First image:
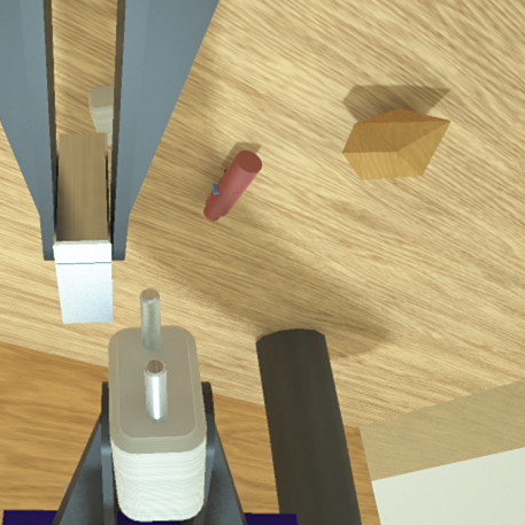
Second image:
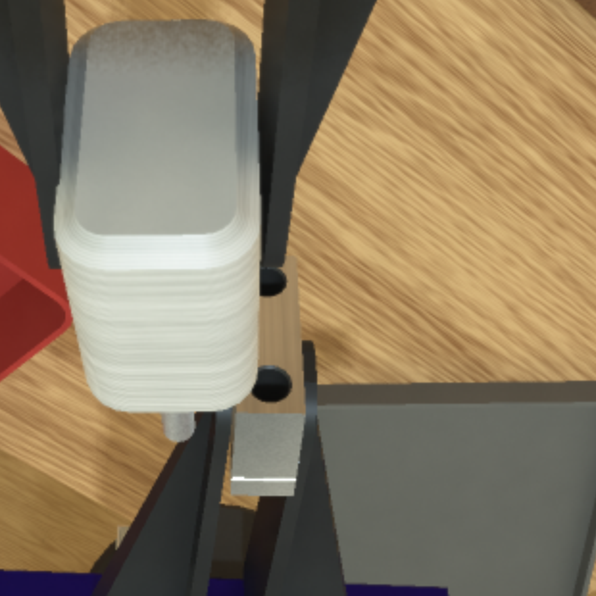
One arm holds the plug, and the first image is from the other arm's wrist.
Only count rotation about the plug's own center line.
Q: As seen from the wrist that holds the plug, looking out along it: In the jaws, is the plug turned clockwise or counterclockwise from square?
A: Clockwise

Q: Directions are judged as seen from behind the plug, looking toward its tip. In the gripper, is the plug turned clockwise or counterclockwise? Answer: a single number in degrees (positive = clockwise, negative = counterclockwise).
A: +2

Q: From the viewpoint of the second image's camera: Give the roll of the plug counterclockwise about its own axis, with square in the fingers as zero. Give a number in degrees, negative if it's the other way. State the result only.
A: -2
